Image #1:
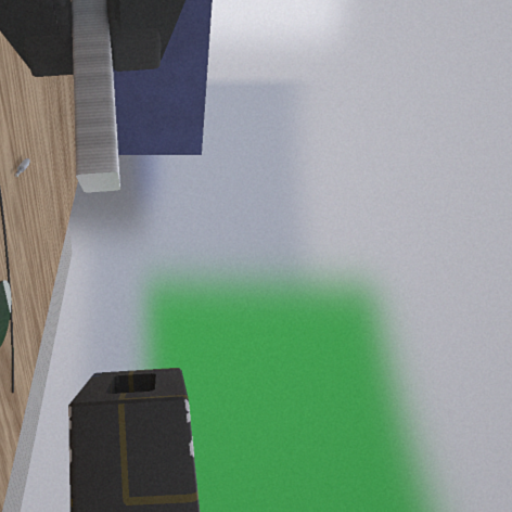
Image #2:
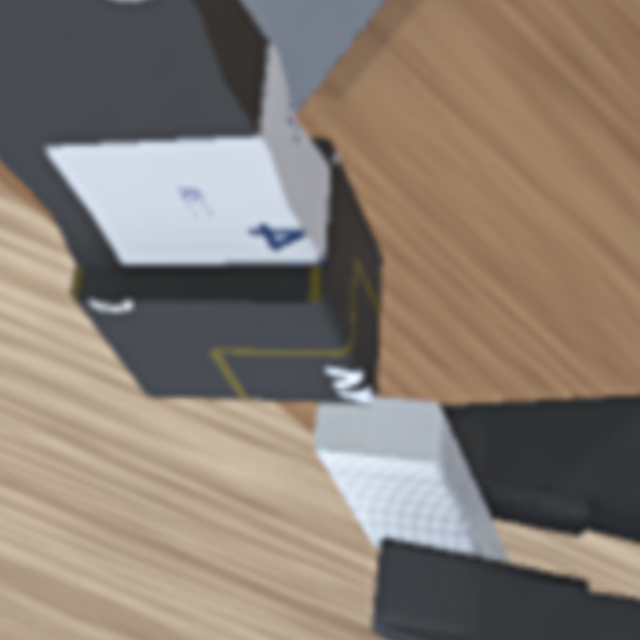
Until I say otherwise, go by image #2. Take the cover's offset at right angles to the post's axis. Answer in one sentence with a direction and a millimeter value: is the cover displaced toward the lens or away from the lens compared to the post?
It is displaced 0.6 mm toward the lens.
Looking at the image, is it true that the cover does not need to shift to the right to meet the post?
No
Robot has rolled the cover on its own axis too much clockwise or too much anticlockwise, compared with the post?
anticlockwise
